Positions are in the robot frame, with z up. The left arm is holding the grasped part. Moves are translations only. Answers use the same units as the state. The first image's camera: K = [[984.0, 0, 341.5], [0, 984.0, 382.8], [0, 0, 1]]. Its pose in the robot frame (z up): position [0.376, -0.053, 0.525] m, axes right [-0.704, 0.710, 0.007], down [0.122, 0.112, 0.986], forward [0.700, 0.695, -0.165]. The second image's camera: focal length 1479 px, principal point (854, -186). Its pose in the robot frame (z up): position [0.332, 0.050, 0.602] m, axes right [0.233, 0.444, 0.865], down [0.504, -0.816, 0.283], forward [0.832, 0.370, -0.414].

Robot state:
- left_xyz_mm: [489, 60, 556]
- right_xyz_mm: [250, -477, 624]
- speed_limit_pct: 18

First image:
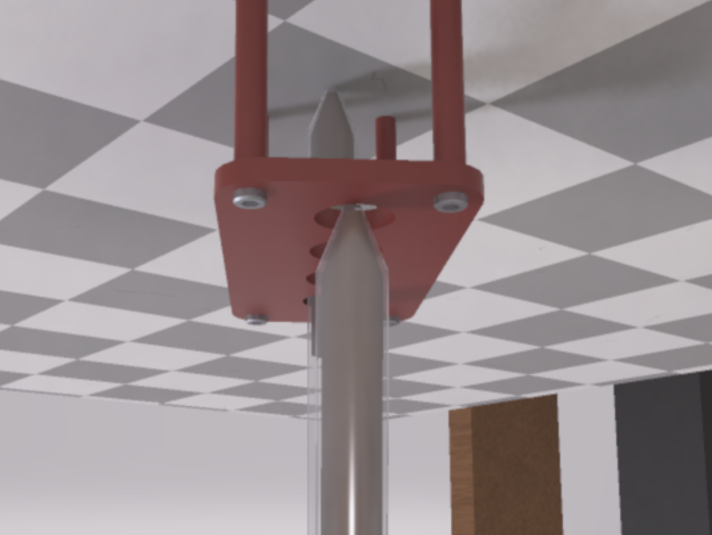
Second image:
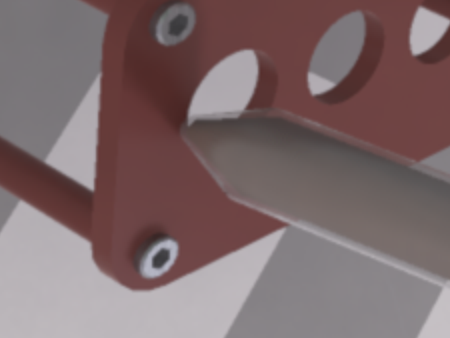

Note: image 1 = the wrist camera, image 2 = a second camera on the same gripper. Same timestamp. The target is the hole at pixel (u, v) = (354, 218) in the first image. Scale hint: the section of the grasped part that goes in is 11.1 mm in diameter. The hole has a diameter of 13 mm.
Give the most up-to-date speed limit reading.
18%

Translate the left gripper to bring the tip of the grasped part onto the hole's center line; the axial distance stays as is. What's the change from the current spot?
[4, 5, 0]

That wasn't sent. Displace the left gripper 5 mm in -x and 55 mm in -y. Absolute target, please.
[484, 5, 556]
